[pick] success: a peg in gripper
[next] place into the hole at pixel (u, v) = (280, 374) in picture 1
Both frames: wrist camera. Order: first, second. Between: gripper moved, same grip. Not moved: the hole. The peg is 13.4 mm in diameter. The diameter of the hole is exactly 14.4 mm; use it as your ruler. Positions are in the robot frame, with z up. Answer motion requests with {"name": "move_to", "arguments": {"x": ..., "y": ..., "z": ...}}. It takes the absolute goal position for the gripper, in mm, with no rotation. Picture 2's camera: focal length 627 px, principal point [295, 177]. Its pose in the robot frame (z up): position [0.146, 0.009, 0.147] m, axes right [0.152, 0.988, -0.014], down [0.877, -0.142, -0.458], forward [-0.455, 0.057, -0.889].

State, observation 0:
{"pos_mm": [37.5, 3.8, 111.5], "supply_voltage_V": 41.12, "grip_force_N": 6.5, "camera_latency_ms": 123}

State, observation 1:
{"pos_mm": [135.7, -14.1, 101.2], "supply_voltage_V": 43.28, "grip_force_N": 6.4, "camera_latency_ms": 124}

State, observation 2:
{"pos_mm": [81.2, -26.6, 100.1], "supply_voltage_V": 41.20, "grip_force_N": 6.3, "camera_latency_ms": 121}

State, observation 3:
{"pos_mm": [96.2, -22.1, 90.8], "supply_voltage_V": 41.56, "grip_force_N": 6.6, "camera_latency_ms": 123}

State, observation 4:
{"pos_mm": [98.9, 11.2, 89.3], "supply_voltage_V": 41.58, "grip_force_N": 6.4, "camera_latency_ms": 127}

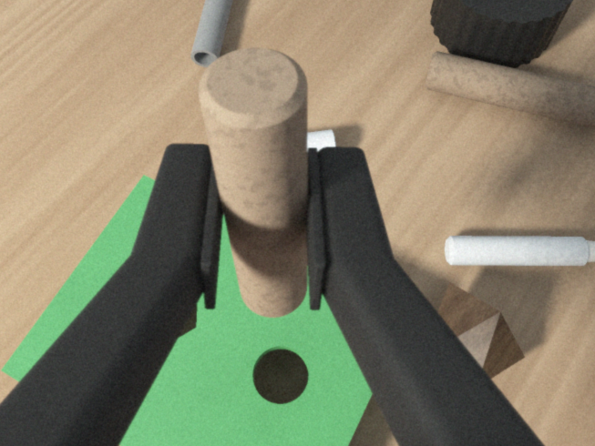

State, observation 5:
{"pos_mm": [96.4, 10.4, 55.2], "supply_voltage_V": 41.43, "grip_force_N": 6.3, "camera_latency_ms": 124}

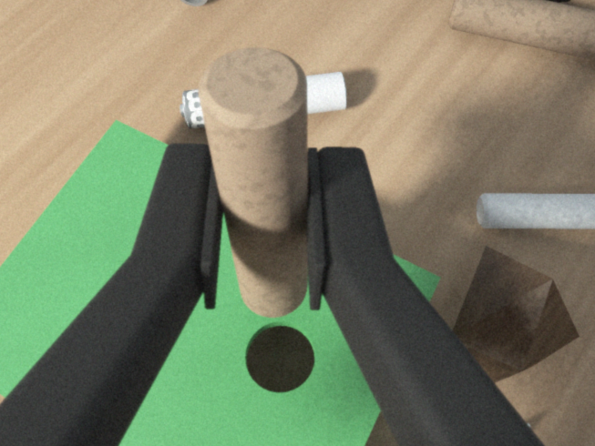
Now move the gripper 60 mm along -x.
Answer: {"name": "move_to", "arguments": {"x": 36.4, "y": 10.4, "z": 55.2}}
